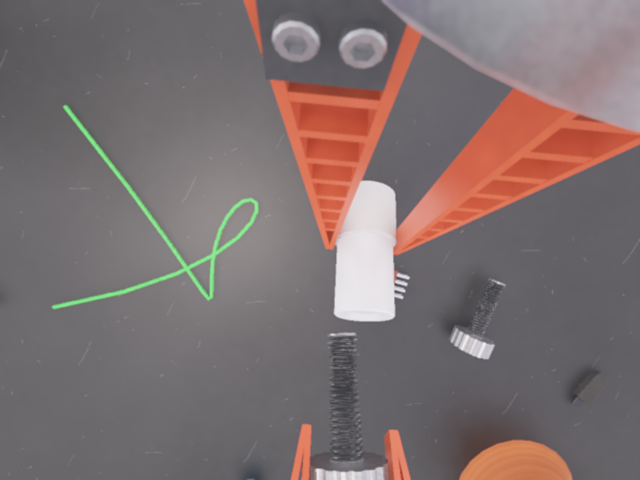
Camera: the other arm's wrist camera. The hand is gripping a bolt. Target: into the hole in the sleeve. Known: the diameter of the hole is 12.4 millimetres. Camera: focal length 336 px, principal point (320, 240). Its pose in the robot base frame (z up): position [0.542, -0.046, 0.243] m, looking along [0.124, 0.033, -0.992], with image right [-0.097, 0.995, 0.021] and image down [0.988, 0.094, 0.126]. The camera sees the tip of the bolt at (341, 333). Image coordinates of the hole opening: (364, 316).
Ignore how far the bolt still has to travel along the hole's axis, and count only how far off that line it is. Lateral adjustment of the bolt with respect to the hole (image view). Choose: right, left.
Right
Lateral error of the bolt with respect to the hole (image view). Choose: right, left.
Left
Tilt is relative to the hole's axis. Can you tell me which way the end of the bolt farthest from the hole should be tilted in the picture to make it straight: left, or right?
Left
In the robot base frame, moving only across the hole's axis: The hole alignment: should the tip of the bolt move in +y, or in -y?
+y
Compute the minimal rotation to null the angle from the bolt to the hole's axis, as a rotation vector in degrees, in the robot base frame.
[2, -2, -4]
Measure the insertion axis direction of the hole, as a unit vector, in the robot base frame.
[-0.87, -0.01, -0.50]
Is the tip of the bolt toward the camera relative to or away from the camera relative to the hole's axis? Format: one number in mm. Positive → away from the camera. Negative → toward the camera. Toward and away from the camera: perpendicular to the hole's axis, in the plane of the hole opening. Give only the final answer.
+1.6
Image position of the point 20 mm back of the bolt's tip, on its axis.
(344, 389)
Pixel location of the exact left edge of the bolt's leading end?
(327, 334)
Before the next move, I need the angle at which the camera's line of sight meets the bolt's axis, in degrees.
85 degrees
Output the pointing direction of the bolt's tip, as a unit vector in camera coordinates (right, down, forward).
[-0.02, -0.94, 0.35]
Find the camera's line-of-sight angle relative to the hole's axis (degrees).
79 degrees
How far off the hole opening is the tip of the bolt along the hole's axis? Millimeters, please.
7.1 mm
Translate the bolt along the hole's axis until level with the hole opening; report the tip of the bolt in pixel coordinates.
(342, 315)
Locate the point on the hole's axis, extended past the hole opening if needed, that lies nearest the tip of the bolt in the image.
(363, 334)
